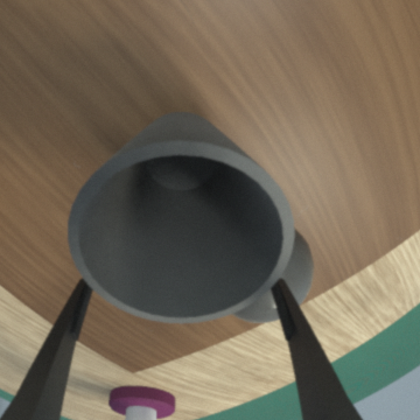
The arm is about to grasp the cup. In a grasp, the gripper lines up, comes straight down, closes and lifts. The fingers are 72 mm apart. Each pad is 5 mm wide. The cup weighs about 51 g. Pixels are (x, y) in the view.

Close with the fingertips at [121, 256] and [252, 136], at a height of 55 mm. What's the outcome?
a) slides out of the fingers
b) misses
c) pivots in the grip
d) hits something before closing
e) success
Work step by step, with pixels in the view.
Way in: clear.
The fingers overlap it by 28 mm from their tips.
Width at the pads: 66 mm
Once gripped, the pads press on it about 10° from head-on.
Weight: about 51 g
Center of mass: [181, 186], 1 mm horizontally from the middle of where it's gripped
The pads can hold that.
Answer: e
